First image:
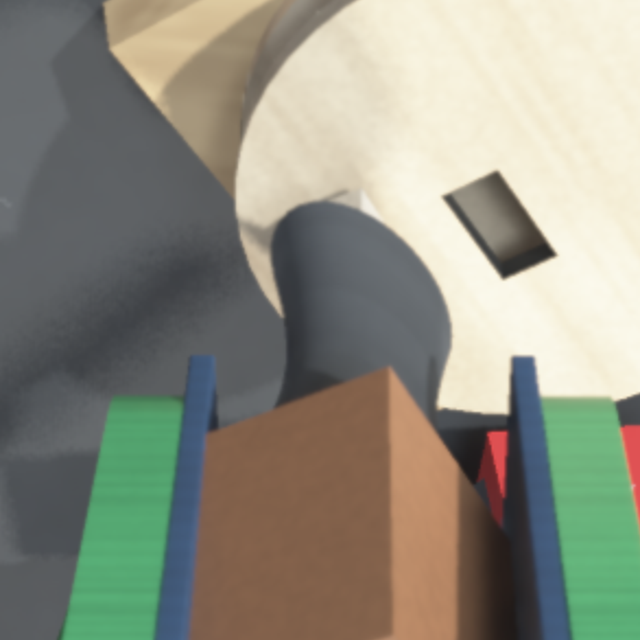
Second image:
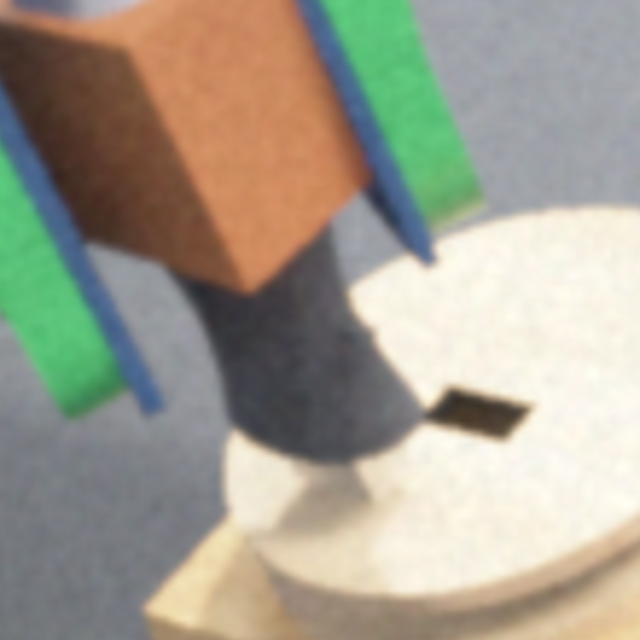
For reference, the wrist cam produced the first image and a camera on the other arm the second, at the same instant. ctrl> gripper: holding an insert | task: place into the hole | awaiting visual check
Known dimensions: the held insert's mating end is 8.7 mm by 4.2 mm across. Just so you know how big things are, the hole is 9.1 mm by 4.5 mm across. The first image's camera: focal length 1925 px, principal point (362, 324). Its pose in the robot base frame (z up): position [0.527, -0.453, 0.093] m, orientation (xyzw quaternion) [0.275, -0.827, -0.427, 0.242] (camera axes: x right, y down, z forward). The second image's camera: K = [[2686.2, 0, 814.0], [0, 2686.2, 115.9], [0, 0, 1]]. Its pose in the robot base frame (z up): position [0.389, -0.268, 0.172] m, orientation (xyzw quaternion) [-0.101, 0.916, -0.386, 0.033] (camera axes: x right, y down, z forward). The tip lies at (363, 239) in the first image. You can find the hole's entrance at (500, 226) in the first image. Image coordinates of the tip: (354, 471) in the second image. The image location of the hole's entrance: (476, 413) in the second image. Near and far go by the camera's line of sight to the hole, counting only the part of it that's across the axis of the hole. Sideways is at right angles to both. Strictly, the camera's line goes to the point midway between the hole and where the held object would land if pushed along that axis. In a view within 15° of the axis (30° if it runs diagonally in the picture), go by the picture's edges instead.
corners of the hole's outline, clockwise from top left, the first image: (440, 196), (498, 169), (558, 256), (502, 281)
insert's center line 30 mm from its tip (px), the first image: (363, 569)
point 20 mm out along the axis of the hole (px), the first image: (517, 430)
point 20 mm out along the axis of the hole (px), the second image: (380, 200)
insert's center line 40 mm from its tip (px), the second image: (131, 16)
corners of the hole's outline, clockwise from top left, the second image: (448, 382), (542, 403), (506, 446), (411, 423)
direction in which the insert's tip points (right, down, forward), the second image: [0.26, 0.79, 0.55]
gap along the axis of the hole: 0.09 cm
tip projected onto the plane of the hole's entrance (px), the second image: (359, 481)
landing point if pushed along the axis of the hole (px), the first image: (363, 230)

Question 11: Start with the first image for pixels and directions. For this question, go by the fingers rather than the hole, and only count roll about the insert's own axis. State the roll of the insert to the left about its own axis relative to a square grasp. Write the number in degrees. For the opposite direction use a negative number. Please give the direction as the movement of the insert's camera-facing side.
+27

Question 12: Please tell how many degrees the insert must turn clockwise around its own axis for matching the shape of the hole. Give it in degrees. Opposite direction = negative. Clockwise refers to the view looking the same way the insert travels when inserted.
-4

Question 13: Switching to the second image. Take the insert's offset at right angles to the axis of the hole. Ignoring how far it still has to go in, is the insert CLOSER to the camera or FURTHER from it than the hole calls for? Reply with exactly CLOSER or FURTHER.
CLOSER

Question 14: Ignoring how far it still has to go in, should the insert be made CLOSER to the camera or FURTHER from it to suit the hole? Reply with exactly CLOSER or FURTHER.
FURTHER
